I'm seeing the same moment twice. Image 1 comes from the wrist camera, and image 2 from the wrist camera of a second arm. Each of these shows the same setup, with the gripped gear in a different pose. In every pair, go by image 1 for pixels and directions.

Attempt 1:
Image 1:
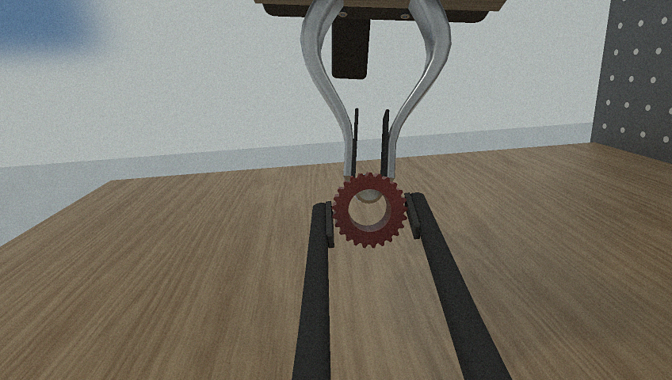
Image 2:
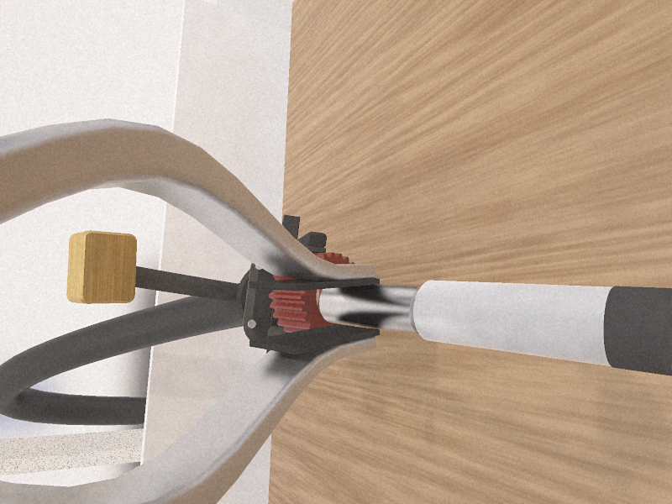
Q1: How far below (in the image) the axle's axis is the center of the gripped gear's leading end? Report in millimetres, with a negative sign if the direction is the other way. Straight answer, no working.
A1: 7.3

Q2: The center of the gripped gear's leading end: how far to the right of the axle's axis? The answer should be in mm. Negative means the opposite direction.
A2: -1.1

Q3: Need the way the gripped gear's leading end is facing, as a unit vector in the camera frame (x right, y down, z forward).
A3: [0.02, -0.05, 1.00]

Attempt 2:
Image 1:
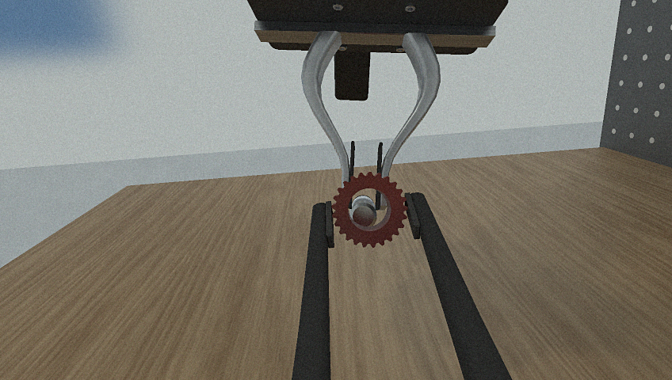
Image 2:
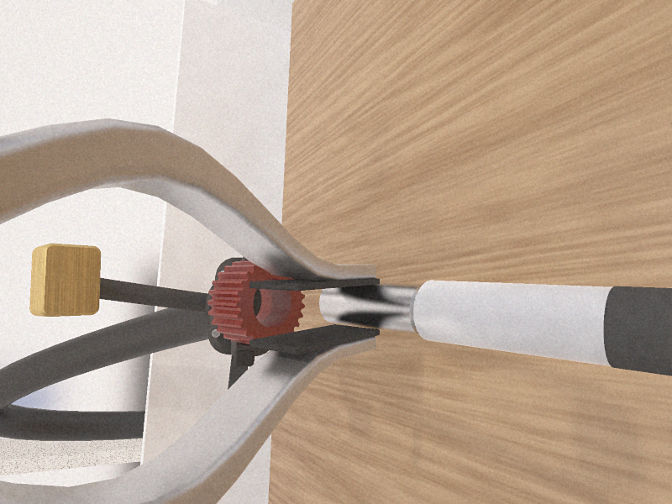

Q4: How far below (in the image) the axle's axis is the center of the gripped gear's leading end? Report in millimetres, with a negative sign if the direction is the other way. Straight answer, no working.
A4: -5.6

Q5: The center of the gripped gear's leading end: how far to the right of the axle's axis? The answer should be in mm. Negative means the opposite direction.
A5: 1.7

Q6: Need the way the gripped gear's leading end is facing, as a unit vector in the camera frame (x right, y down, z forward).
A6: [0.04, -0.01, 1.00]

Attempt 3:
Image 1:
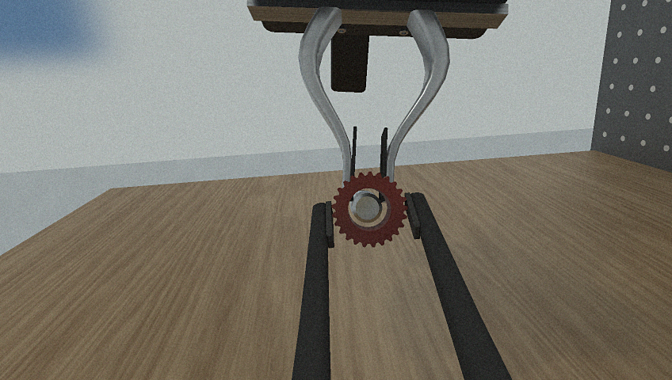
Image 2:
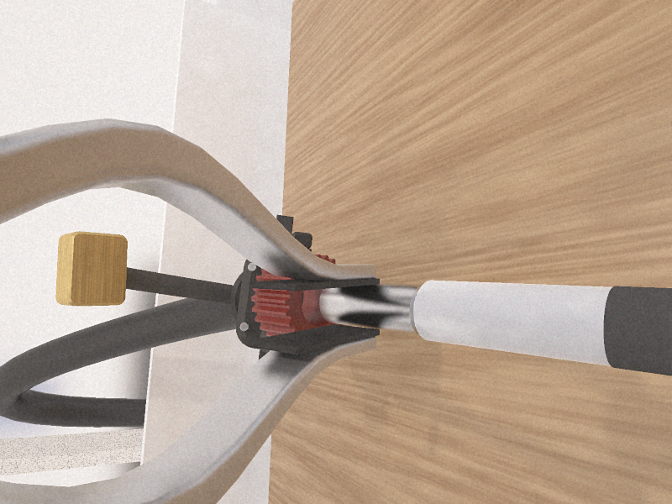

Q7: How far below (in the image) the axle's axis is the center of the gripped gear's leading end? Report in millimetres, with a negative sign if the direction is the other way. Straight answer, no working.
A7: -0.4

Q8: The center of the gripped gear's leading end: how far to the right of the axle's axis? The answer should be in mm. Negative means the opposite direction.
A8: -0.1

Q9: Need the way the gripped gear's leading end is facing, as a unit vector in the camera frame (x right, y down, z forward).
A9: [0.04, 0.01, 1.00]

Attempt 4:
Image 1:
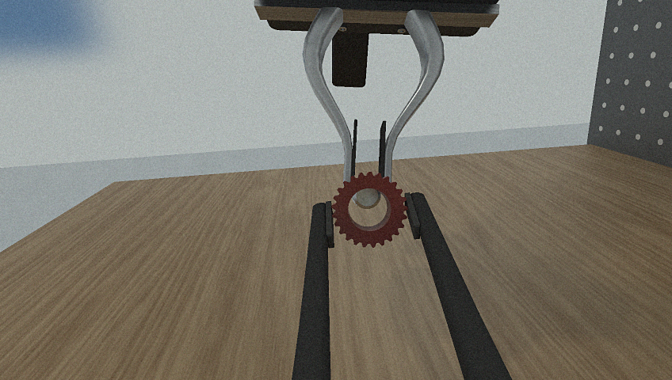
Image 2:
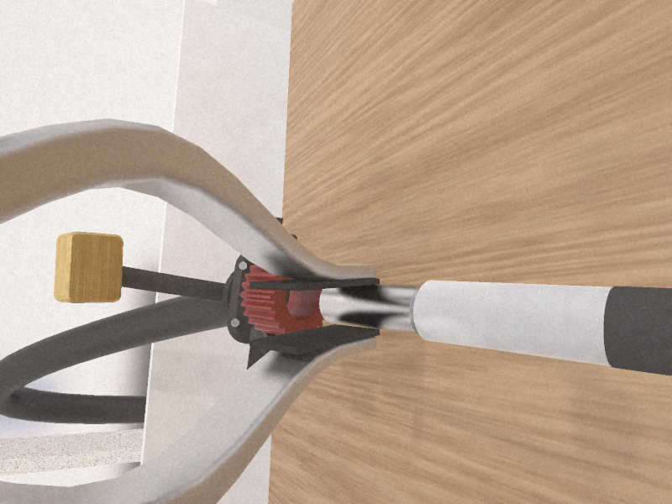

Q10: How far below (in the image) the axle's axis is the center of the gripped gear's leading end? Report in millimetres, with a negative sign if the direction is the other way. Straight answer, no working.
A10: 4.6

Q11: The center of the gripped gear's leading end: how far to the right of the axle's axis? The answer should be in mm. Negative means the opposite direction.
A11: -0.6

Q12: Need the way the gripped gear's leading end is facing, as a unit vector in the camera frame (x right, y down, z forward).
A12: [0.04, -0.01, 1.00]
